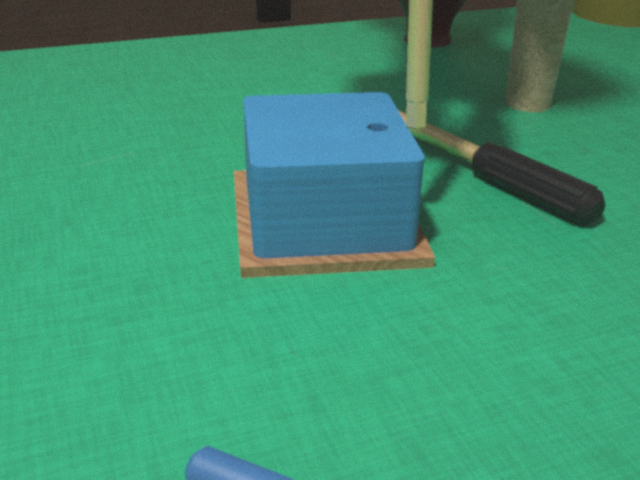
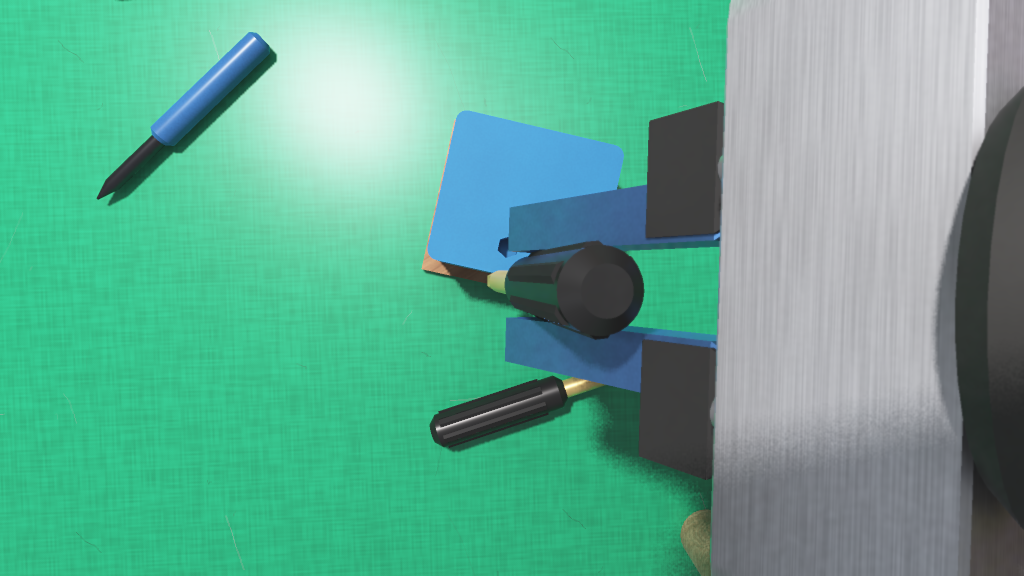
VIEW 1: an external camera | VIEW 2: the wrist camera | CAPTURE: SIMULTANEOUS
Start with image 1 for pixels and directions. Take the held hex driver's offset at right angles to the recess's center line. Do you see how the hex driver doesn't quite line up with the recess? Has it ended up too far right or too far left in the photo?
It's ended up too far right.

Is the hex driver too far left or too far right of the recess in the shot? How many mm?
Right, 14 mm

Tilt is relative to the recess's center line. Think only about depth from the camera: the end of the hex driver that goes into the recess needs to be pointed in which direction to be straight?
Away from the camera

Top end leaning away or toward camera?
away

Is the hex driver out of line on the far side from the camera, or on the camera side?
On the far side from the camera, 2 mm.

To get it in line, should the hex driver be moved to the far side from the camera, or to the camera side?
To the camera side, 2 mm.

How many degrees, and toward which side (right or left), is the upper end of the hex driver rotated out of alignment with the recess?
3° to the left

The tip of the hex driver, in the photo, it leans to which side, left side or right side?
right
